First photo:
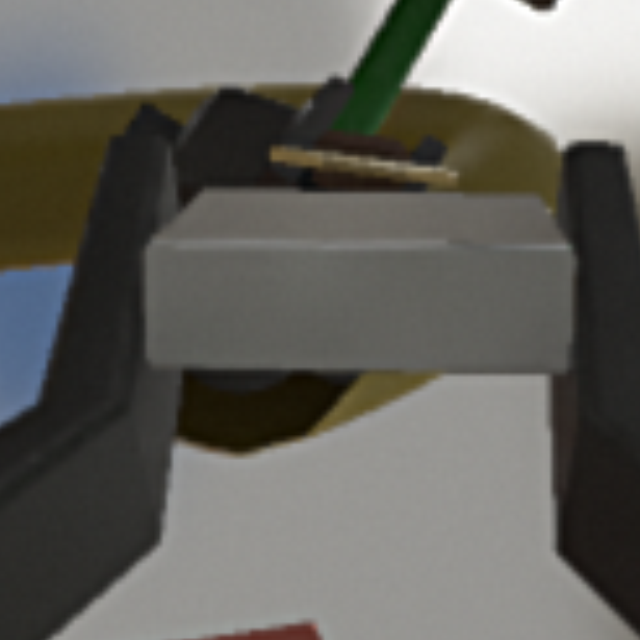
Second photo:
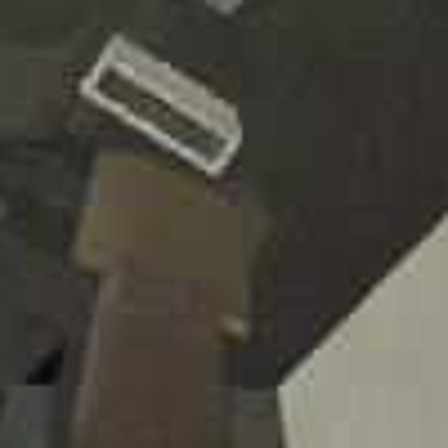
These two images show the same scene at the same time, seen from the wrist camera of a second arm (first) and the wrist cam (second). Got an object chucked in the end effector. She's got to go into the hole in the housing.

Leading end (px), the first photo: (364, 168)
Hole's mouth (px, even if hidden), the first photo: (370, 241)
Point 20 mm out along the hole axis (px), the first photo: (375, 212)
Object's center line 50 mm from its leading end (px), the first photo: (360, 163)
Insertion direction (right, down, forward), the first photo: [-0.08, 0.15, -0.99]
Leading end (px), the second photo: (172, 173)
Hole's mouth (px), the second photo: (161, 115)
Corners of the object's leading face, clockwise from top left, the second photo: (143, 157), (202, 184), (200, 189), (141, 162)
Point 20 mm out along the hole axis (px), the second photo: (159, 134)
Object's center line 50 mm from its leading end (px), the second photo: (160, 299)
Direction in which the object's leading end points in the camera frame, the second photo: [0.10, -0.52, 0.85]

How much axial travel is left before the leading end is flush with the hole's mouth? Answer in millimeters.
Hard to tell at this size: about 44 to 72 mm. A closer look would settle it.
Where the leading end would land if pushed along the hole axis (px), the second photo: (174, 115)
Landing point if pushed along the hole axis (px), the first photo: (346, 227)

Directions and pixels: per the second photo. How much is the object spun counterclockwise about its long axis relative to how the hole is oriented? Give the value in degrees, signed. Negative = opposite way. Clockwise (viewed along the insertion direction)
7

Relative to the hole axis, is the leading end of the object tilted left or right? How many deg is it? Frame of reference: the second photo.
Right, 1°

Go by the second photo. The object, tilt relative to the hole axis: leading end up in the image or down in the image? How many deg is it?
Up, 6°

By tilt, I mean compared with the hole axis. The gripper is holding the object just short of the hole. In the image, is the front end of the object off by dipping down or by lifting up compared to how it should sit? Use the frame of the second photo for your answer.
up

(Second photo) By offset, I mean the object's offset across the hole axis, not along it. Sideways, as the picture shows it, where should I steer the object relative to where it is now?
Further left

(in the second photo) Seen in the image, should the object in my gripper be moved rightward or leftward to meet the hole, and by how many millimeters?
Leftward, 2.5 mm

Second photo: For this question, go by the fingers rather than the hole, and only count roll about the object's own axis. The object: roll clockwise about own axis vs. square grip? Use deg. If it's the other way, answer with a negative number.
25

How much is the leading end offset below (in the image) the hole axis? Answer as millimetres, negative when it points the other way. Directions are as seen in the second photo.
0.1
